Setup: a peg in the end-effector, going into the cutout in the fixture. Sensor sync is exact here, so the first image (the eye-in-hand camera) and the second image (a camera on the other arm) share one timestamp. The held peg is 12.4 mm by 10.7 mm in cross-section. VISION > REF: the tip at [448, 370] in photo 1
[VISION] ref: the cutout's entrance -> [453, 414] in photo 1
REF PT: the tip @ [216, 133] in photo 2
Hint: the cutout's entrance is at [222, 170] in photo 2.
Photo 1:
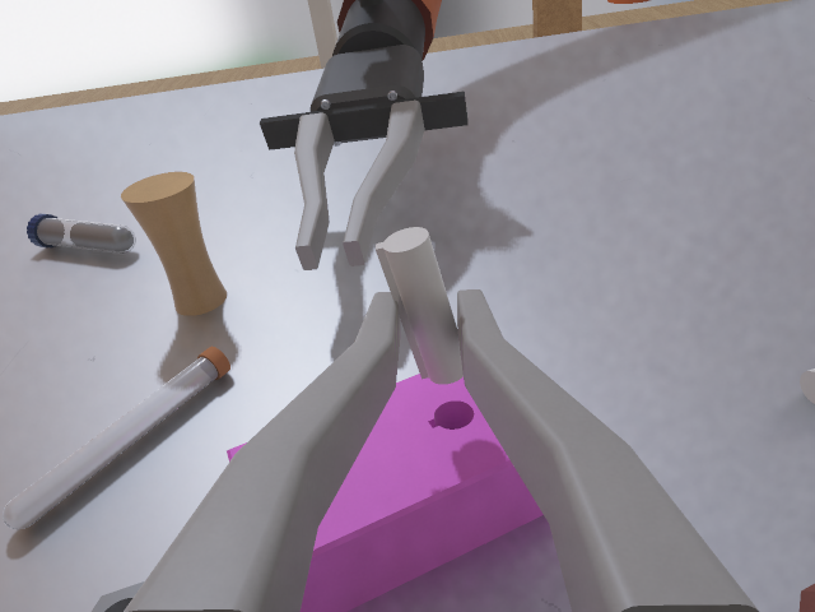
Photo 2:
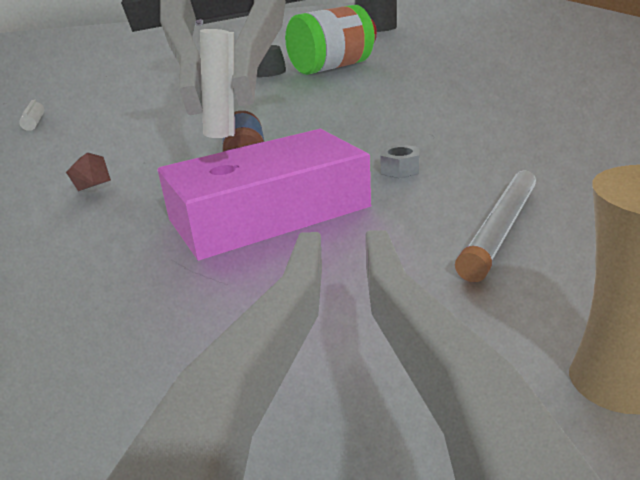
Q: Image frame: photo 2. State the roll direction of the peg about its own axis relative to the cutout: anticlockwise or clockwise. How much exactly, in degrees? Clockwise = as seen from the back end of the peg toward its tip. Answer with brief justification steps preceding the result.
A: Across its tip, its midline runs from [201, 132] to [231, 134]
Matched to the cutout, that would run from [201, 135] to [230, 132]
So it's rolled about 25° clockwise
=> 25 degrees clockwise
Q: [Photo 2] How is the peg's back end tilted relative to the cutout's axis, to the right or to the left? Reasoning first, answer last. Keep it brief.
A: Tip at [216, 133]
30 mm back along its center line: [215, 57]
If it were straight, that would be at [203, 57]
The difference has a component of 11.4 px to the right
At about 2.65 px/mm, that's 11.4 / 2.65 = 4.3 mm
Its back end leans asin(4.3 / 30) = 8° that way, so its tip points to the left
=> Right
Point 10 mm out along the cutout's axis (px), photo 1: [450, 387]
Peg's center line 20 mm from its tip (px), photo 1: [428, 308]
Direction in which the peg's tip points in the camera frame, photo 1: [0.28, 0.80, 0.54]
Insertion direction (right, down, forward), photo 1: [0.13, 0.82, 0.56]
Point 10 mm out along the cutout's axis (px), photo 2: [218, 147]
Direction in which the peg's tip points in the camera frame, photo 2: [-0.08, 0.87, 0.49]
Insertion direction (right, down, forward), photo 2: [0.07, 0.87, 0.50]
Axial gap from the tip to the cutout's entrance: 15.9 mm
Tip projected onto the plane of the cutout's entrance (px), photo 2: [222, 170]
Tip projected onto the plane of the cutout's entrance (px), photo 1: [453, 414]
